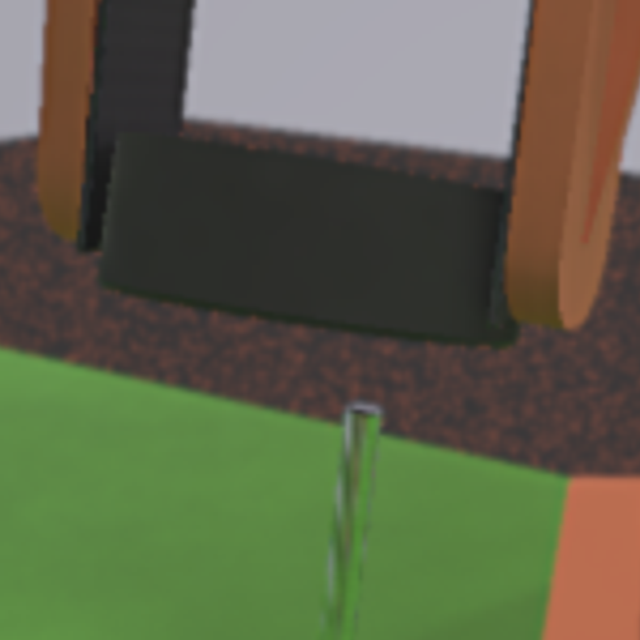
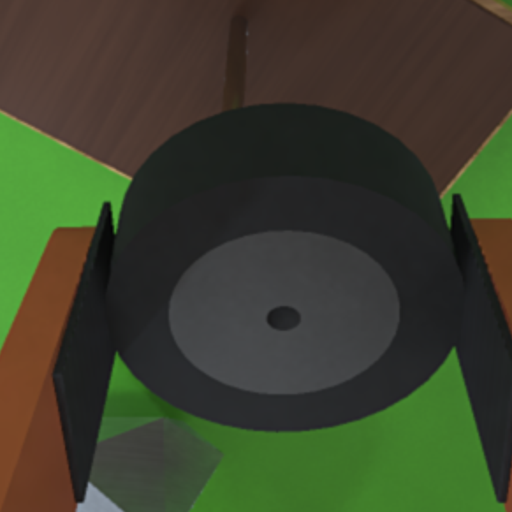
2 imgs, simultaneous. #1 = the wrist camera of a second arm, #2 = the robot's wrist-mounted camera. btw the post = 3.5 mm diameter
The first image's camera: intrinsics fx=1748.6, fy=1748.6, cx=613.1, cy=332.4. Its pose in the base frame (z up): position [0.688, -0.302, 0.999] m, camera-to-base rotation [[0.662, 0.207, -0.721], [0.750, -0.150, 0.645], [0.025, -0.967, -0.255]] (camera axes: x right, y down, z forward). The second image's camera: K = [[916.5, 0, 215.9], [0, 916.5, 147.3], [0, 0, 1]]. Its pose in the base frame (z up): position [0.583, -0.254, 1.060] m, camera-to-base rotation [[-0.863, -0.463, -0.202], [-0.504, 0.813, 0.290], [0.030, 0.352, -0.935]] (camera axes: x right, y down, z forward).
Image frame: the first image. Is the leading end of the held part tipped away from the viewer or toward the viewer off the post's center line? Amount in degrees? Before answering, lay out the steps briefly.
If it were straight, the held part would be seen about 80° from end-on
It's seen about 87° from end-on
Its back end leans 87 - 80 = 7° away from the viewer, so its leading end points toward the viewer
Answer: Toward, 7 degrees

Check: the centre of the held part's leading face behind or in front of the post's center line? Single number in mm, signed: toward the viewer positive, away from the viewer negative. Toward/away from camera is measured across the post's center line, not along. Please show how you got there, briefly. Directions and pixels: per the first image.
The first image: leading end at (311, 317), post at (364, 407)
The second image: leading end at (279, 234), post at (226, 198)
Let g be the gap along the axis, d the offset away from the first image's camera, and s the offset to the right in the first image
s ≈ -5.9 mm
In the first image it looks 8.0 mm out along the axis: 0.98 g + 0.21 d = 8.0
In the second image it looks 4.1 mm out along the axis: 0.52 g + 0.75 d + 0.41 s = 4.1
Solving: g = 7.4 mm, d = 3.6 mm
Answer: -3.6

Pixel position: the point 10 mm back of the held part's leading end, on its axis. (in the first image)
(326, 213)

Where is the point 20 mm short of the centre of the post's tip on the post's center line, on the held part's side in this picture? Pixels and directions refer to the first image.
(389, 198)

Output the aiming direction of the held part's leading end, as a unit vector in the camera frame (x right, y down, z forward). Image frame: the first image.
[-0.15, 0.99, 0.03]

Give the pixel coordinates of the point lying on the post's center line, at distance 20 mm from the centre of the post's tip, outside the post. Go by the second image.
(219, 290)

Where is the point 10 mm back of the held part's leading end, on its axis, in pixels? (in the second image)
(282, 291)

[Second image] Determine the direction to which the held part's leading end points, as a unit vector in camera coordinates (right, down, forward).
[0.02, -0.58, 0.82]

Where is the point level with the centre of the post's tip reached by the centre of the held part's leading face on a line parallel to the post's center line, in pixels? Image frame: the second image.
(278, 203)

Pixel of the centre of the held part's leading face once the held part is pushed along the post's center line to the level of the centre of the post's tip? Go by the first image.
(302, 392)

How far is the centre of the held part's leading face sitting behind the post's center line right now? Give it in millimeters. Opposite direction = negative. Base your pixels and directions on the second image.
0.6
